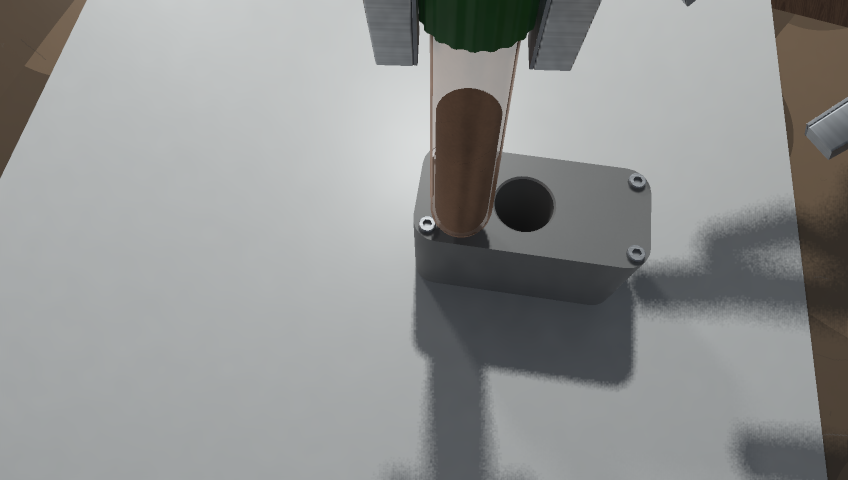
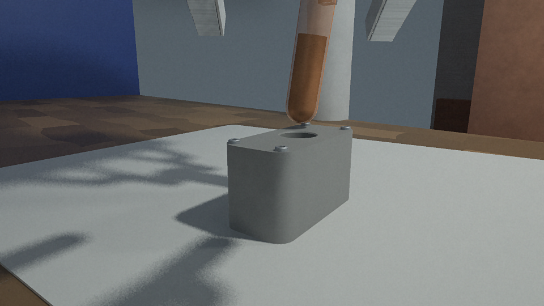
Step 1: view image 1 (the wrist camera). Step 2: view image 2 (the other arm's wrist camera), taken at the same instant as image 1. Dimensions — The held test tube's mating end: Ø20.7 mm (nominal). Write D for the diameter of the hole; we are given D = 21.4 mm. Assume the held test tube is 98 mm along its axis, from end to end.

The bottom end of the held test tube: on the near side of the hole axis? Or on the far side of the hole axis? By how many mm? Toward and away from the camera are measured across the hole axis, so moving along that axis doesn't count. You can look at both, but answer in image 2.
25.2 mm to the far side
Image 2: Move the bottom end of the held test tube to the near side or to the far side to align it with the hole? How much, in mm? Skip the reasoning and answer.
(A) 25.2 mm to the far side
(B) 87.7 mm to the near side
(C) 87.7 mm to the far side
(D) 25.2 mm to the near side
D
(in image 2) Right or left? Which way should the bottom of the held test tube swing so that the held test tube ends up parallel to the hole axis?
Right
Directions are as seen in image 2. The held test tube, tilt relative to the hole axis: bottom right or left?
Left
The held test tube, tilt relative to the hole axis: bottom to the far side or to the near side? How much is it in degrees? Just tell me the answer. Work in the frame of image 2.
2.5° to the far side
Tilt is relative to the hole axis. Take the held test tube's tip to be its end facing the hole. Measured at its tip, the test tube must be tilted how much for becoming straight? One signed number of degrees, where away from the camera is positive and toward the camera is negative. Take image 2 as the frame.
-2.5°
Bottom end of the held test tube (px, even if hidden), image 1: (459, 222)
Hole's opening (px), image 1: (524, 204)
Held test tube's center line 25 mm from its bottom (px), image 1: (463, 179)
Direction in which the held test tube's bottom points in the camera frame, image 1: [0.00, 0.50, 0.87]
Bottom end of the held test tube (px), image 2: (299, 122)
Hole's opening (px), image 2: (297, 134)
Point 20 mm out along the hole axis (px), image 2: (298, 99)
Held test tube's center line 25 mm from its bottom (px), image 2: (305, 84)
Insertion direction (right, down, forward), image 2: [0.00, 0.97, 0.22]
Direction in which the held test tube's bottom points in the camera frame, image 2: [-0.13, 0.95, 0.28]
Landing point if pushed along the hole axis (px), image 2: (298, 127)
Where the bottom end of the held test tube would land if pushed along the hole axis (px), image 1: (459, 226)
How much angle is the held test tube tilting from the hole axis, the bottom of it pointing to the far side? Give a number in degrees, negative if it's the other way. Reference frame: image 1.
-7.5
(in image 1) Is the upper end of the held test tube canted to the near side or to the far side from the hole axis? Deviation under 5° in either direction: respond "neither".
Far side
